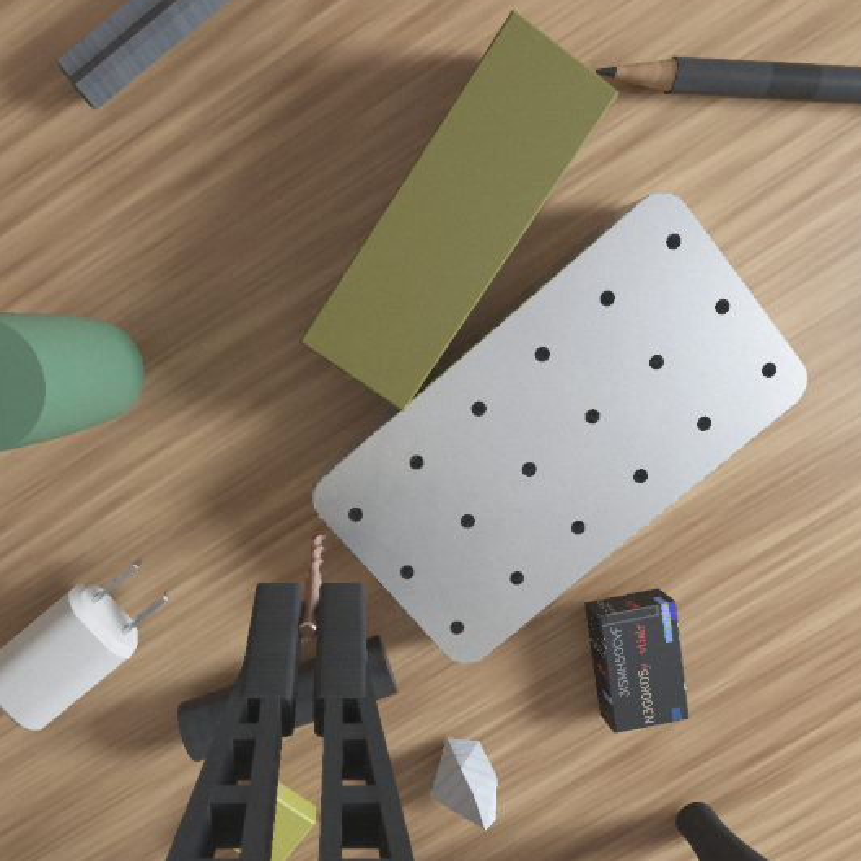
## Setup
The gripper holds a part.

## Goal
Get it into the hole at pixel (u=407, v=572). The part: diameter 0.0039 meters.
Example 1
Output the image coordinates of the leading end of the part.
[319, 537]

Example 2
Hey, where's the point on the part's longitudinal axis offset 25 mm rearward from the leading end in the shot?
[315, 569]

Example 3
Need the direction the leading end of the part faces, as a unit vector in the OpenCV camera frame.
[0.00, -0.26, 0.97]

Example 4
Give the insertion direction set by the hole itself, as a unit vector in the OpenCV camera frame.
[-0.04, -0.19, 0.98]

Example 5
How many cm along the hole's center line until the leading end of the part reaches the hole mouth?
0.02 cm

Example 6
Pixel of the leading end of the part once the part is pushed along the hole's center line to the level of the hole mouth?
[319, 537]

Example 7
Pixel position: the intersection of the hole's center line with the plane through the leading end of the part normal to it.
[407, 572]

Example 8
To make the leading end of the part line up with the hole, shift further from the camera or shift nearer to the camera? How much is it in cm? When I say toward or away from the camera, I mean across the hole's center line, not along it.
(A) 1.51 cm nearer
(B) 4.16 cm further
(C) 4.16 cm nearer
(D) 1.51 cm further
D

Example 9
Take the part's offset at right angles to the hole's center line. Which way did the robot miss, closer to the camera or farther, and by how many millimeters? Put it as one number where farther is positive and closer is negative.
-15.1 mm

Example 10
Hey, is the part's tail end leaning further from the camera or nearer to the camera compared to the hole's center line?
Further

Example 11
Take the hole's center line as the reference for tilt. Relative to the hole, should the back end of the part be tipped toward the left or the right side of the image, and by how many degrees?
Toward the right side, 3 degrees

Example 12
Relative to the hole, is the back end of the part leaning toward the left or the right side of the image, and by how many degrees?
Toward the left side, 3 degrees

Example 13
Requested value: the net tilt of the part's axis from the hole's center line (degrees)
5°
